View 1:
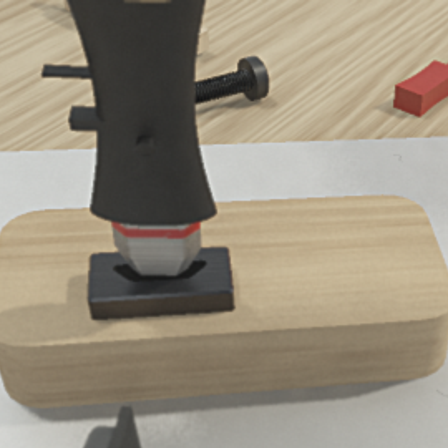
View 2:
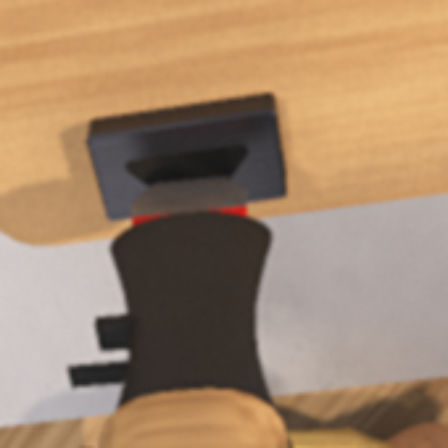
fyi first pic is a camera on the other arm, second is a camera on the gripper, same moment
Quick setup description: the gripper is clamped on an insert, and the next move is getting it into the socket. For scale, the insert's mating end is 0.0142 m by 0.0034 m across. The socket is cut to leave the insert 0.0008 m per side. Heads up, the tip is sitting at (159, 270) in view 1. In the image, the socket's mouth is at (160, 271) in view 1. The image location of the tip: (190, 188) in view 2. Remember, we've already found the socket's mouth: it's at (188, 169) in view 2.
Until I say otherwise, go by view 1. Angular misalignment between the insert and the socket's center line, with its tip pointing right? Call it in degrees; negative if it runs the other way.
-2
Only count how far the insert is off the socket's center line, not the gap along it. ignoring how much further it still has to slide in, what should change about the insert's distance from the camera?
make it farther
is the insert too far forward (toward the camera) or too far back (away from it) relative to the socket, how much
too far forward, 1.8 mm
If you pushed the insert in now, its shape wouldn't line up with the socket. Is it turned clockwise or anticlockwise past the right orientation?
It's turned clockwise past it.
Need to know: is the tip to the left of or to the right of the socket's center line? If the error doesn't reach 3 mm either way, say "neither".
neither
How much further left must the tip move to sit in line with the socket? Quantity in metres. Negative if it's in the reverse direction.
-0.0002
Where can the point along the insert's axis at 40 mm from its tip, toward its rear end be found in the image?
(139, 35)
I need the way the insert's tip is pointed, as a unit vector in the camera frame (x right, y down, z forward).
[-0.09, 0.69, 0.72]
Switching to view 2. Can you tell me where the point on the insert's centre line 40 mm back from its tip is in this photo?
(193, 401)
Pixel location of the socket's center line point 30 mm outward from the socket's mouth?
(181, 319)
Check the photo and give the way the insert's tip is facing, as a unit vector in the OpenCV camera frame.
[-0.01, -0.71, 0.70]
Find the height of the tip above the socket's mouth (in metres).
0.0015 m
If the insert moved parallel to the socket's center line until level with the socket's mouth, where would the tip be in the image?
(190, 181)
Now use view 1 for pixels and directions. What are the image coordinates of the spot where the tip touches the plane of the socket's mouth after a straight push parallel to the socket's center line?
(160, 277)
